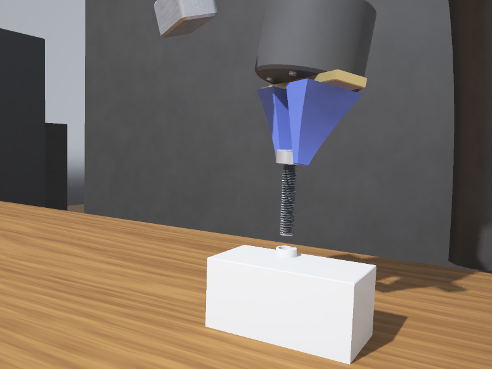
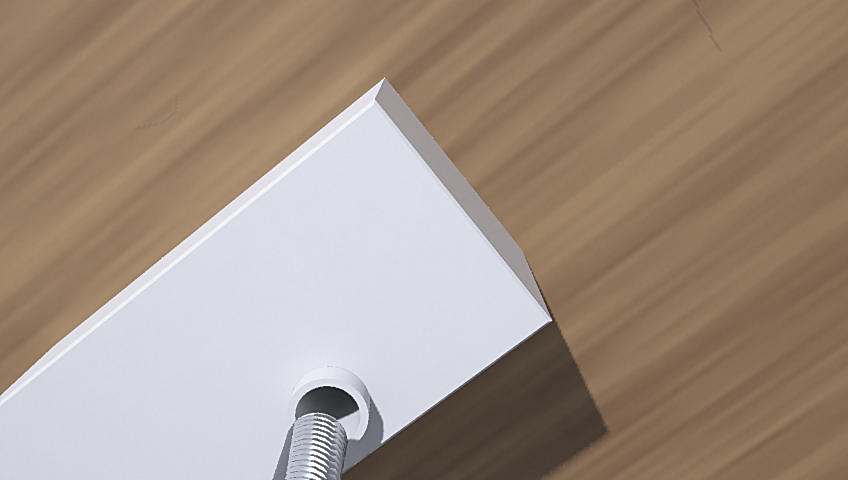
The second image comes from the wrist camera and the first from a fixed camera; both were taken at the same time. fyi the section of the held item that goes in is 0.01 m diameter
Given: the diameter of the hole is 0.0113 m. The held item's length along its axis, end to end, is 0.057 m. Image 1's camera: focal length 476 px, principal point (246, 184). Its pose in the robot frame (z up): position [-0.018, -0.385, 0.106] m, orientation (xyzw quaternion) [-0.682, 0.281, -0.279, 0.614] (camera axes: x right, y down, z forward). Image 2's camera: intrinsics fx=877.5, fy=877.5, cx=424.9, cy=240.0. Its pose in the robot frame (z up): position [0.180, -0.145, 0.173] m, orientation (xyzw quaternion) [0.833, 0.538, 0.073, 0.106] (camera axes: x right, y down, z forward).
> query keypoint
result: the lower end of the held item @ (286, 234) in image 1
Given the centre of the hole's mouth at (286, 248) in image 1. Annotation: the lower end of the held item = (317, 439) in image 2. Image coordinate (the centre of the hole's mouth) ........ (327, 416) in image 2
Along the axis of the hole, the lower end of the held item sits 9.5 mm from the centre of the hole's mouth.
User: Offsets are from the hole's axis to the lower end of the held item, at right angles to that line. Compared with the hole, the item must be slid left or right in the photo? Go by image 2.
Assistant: Right
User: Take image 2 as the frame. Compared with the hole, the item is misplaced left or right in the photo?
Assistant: Left
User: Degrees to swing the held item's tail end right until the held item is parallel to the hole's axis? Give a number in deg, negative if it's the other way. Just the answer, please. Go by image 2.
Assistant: 0.5
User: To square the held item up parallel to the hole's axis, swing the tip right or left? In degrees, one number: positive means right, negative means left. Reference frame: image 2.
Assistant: -0.5
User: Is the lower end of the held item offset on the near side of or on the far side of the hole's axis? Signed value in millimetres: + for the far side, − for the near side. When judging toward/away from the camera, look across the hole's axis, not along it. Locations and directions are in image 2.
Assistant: -0.4
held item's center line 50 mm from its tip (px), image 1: (290, 161)
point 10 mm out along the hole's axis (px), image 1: (287, 233)
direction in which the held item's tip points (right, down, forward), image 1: [-0.03, 0.99, 0.10]
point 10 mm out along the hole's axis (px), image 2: (321, 443)
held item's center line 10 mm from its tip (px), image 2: (309, 470)
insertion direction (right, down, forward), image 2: [-0.01, -0.26, 0.97]
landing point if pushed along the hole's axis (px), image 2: (323, 412)
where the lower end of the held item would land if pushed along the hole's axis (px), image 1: (286, 248)
